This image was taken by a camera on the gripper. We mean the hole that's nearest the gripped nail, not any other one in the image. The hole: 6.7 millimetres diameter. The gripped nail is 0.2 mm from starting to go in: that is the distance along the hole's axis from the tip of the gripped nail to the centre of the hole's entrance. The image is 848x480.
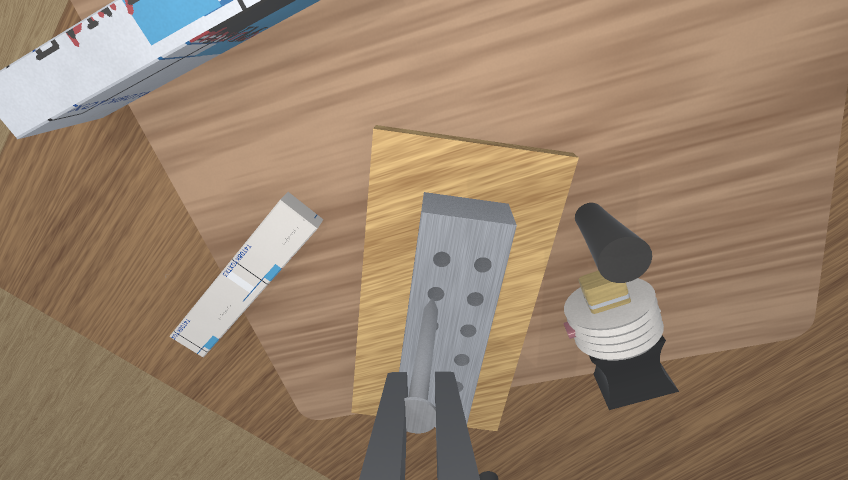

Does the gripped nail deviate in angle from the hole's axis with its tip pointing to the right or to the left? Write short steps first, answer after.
Tip at (432, 298)
50 mm back along its center line: (419, 391)
If it were straight, that would be at (428, 395)
The difference has a component of 9.8 px to the left
At about 3.41 px/mm, that's 9.8 / 3.41 = 2.9 mm
Its back end leans asin(2.9 / 50) = 3° that way, so its tip points to the right
=> Right
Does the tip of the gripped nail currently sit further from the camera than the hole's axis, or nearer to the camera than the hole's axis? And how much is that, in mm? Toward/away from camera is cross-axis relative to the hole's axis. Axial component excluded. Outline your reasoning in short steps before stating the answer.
Tip at (432, 298), hole at (435, 294)
Gap along the axis ≈ 0.2 mm
Pushed straight in, it lands at (432, 298)
Its miss has a component of 4.8 px further from the camera
Scale that way ≈ 2.11 px/mm
Offset = 4.8 / 2.11 = 2.3 mm
=> Further, 2.3 mm
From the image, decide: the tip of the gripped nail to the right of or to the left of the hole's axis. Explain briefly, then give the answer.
Tip at (432, 298), hole at (435, 294)
Gap along the axis ≈ 0.2 mm
Pushed straight in, it lands at (432, 298)
Its miss has a component of 3.1 px to the left
Scale that way ≈ 2.51 px/mm
Offset = 3.1 / 2.51 = 1.2 mm
=> Left
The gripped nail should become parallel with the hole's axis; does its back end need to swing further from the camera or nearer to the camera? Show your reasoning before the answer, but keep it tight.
If it were straight, the gripped nail would be seen about 34° from end-on
It's seen about 33° from end-on
Its back end leans 34 - 33 = 1° nearer to the camera, so its tip points further from the camera
=> Further
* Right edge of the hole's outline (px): (444, 294)
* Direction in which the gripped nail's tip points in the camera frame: [0.10, -0.41, 0.91]
